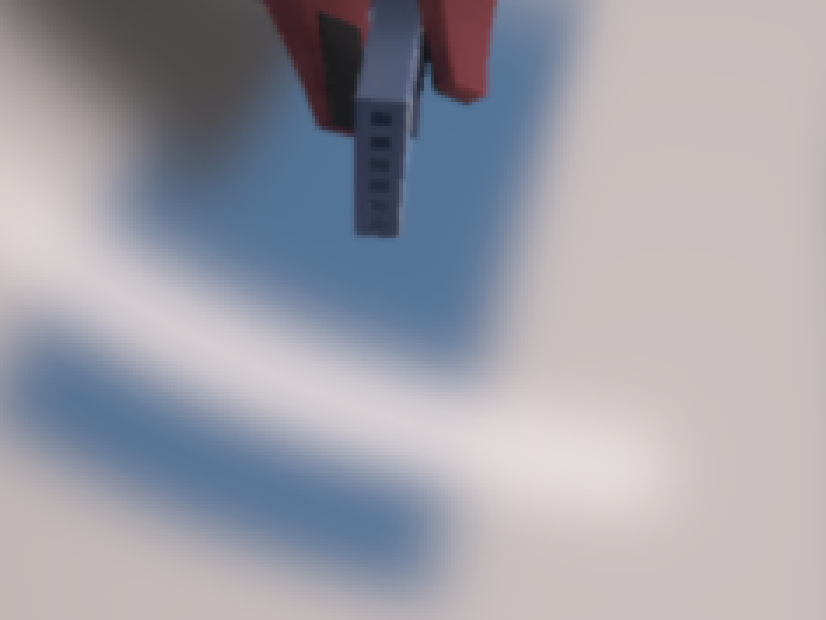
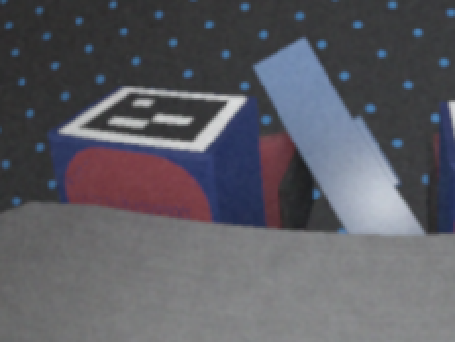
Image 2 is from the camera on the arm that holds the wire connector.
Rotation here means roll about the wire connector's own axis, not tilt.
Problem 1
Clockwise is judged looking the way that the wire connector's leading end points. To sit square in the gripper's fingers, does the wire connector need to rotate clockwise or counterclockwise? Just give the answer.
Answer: Clockwise

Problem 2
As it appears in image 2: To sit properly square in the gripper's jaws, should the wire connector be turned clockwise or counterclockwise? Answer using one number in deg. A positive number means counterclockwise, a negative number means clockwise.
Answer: -32
